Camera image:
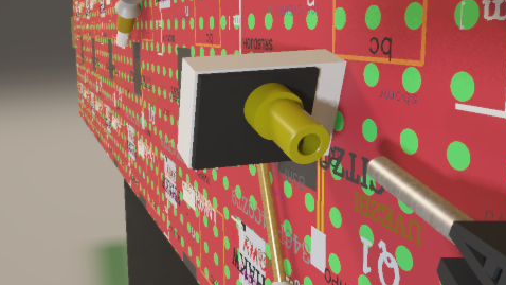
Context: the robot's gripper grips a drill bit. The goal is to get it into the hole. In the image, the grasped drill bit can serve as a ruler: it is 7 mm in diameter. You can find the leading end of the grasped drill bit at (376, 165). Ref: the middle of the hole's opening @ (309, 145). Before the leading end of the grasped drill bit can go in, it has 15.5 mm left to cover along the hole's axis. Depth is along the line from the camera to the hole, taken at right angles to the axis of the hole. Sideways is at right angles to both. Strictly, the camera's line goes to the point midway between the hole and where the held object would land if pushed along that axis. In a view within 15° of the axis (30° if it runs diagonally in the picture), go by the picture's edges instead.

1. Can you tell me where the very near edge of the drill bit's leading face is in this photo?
(370, 160)

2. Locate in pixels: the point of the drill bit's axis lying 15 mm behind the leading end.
(411, 192)

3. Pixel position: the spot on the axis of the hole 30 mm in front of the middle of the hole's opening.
(368, 199)

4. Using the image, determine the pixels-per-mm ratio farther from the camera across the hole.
2.6

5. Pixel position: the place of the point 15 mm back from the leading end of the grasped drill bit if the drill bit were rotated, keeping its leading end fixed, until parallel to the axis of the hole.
(412, 195)

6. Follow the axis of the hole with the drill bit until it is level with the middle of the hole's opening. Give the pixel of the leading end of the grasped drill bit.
(345, 140)

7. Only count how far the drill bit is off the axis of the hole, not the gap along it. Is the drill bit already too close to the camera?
No

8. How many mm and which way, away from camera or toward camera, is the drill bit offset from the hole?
9.0 mm away from the camera.

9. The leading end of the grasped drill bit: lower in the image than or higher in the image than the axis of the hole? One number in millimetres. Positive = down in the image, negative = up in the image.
-8.2

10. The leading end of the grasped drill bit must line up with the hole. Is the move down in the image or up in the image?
down

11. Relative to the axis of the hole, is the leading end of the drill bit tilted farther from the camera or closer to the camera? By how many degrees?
3° farther

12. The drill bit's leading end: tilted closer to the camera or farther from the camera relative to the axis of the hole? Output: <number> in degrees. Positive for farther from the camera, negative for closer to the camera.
3

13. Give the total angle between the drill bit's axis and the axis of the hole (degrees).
3
